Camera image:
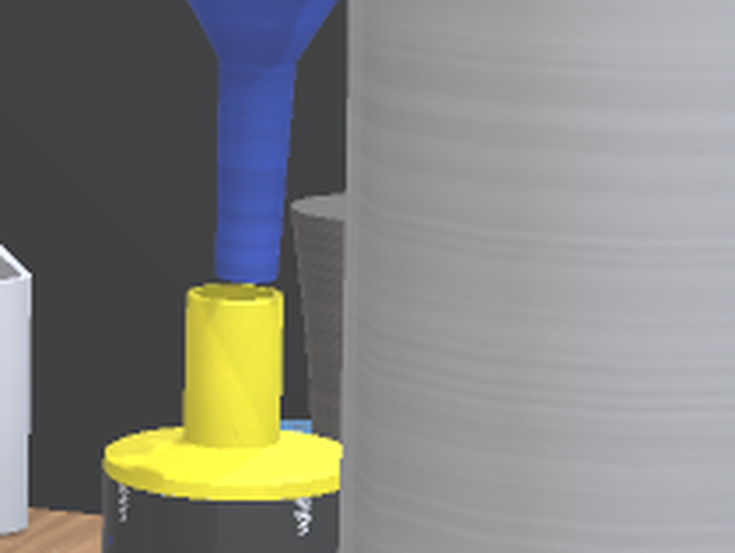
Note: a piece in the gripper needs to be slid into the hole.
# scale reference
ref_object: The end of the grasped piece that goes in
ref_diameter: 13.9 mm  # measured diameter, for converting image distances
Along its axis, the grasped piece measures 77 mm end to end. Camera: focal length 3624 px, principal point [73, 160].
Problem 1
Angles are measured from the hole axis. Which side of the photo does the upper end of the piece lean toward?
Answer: The right.
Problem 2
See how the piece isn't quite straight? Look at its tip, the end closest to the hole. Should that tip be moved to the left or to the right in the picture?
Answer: Right
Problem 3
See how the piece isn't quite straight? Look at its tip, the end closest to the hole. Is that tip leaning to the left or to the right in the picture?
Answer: Left
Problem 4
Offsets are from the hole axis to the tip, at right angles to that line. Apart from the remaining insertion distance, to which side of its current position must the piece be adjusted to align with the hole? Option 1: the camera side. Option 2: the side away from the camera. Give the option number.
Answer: 2
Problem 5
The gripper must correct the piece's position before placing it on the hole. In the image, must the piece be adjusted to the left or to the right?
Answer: To the left
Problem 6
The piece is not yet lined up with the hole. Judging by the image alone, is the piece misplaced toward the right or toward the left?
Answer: Toward the right
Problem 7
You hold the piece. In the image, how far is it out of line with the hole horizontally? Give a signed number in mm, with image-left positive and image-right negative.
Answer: -2 mm
